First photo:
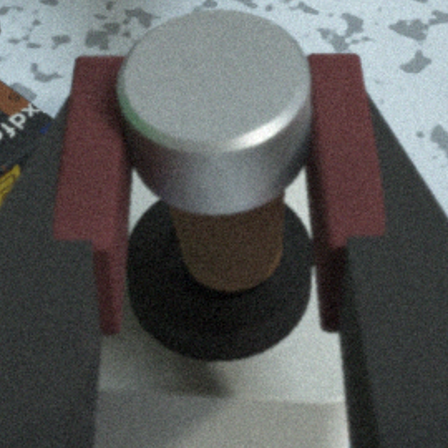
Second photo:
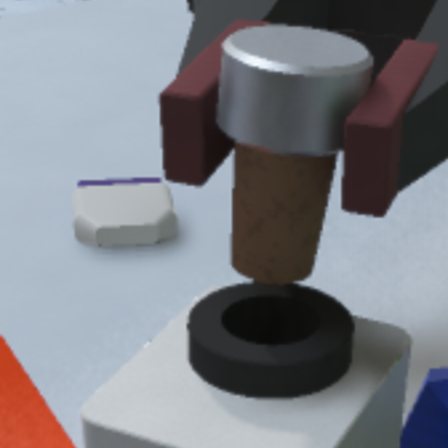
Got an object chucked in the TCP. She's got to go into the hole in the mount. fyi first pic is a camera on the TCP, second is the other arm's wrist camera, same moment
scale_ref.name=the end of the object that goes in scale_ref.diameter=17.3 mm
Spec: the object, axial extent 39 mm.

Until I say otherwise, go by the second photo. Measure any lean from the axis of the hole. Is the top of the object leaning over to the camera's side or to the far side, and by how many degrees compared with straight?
To the far side, 2 degrees.
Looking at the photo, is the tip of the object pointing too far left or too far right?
It's pointing too far left.
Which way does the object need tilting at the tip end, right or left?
Right
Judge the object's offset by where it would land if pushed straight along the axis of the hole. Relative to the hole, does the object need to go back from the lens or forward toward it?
Forward toward the lens, 5.5 mm.
